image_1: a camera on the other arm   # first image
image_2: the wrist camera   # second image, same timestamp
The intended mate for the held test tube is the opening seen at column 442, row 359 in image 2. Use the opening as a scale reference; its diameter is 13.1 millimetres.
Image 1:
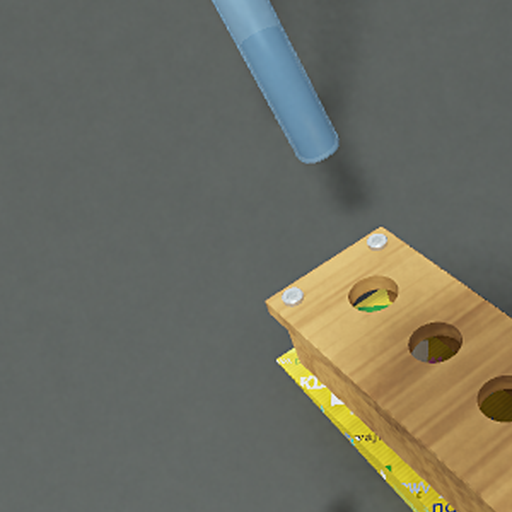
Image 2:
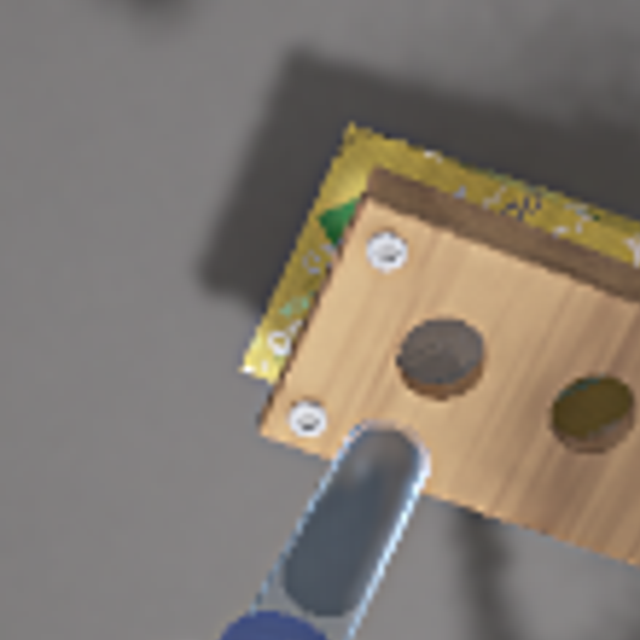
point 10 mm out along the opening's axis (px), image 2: [448, 390]
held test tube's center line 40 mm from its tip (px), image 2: [296, 631]

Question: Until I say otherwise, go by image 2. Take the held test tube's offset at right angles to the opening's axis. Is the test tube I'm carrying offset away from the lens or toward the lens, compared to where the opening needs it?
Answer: It's offset toward the lens.
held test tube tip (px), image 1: [320, 151]
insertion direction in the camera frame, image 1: [0.13, 0.72, 0.68]

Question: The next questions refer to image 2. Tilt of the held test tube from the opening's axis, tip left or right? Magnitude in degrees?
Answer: right, 16°

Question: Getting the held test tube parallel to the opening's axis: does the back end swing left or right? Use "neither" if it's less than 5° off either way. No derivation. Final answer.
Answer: right
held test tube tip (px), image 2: [387, 454]
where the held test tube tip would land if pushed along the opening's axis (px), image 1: [351, 269]
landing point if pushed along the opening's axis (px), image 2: [372, 322]
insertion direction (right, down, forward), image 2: [0.07, -0.31, 0.95]
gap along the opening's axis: 38.5 mm
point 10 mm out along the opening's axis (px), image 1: [366, 265]
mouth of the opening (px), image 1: [373, 293]
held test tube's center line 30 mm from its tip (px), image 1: [259, 36]
